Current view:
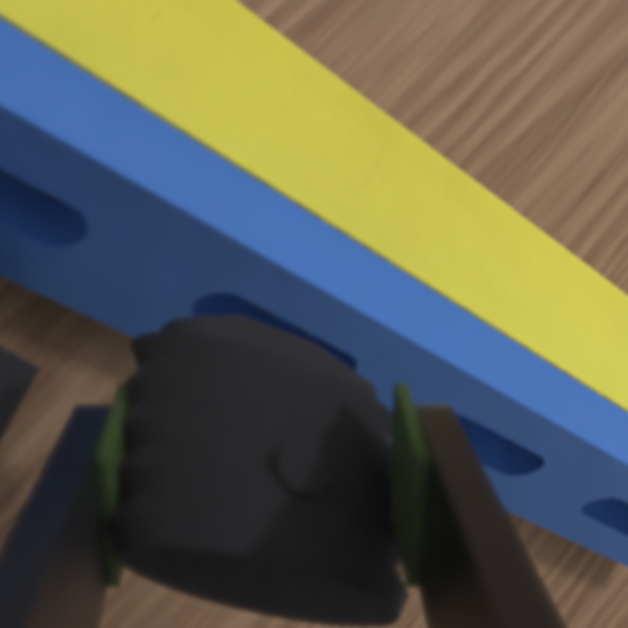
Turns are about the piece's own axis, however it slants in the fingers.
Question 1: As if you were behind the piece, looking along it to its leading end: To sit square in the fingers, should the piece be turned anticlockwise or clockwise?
anticlockwise
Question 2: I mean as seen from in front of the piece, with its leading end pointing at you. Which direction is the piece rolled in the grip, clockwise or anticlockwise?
anticlockwise
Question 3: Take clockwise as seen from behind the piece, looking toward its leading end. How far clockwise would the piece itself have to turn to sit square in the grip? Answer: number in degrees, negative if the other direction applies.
-30
